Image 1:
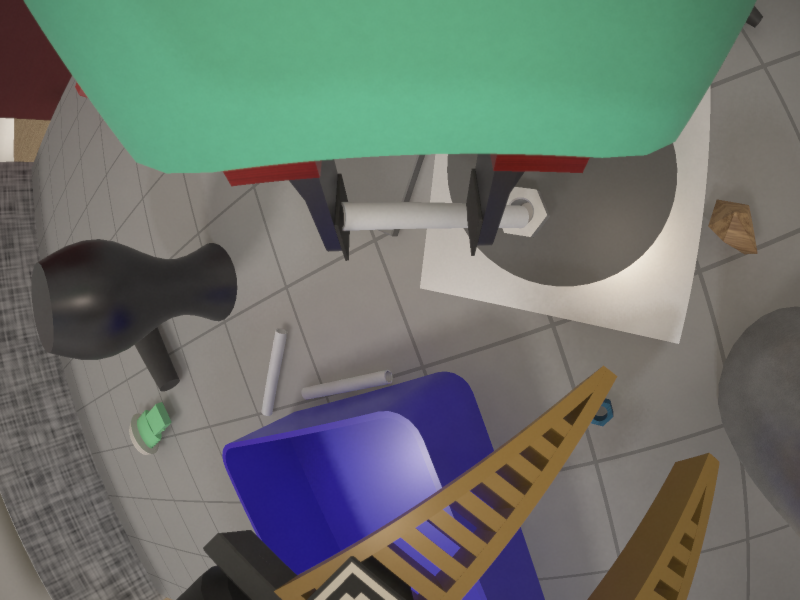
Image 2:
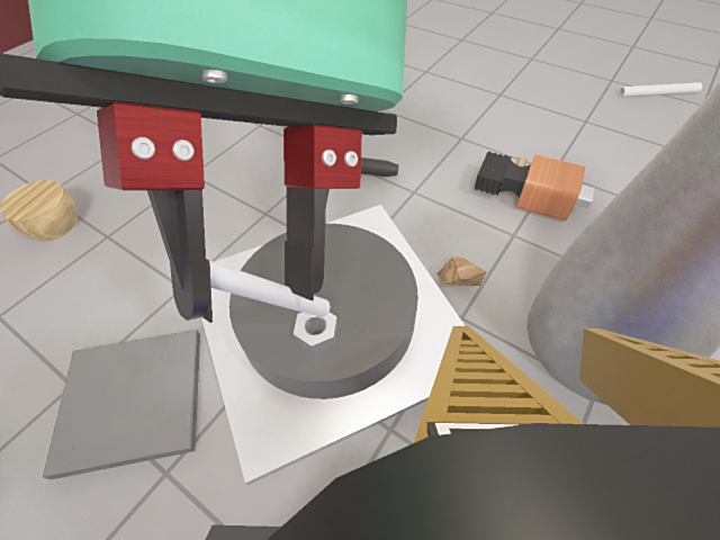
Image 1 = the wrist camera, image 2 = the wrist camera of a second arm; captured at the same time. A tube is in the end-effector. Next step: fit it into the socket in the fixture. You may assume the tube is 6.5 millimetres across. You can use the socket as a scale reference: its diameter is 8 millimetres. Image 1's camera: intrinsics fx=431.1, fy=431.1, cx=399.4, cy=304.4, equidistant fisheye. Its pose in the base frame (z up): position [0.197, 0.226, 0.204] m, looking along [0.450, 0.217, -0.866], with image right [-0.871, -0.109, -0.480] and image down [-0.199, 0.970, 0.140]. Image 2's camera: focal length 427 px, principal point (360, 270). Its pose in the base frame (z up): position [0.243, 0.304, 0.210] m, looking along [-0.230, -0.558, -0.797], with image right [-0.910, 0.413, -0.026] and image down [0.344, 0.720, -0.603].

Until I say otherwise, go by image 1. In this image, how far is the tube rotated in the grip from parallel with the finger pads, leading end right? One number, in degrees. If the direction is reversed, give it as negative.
61

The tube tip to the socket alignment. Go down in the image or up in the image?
up

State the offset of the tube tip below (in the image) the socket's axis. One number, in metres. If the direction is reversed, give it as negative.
0.0024

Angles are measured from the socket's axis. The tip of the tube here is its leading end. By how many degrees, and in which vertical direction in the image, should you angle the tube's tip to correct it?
2° down

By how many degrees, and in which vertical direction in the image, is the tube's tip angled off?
2° up

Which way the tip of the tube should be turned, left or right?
It should be turned to the left.

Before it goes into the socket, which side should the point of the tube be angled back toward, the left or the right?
It should be angled back toward the left.
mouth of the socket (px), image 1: (520, 211)
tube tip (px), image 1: (521, 217)
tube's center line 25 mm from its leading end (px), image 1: (449, 215)
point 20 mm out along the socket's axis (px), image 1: (504, 206)
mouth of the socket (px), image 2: (315, 325)
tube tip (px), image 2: (322, 307)
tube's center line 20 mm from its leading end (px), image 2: (286, 297)
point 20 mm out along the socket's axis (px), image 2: (308, 295)
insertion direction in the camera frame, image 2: [0.03, 0.60, 0.80]
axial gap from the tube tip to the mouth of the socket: 0.0128 m
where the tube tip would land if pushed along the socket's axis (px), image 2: (325, 326)
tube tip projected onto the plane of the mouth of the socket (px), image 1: (529, 219)

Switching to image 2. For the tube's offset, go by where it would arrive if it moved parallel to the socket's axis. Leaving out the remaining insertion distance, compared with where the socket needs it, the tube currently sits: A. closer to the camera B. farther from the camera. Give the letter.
A
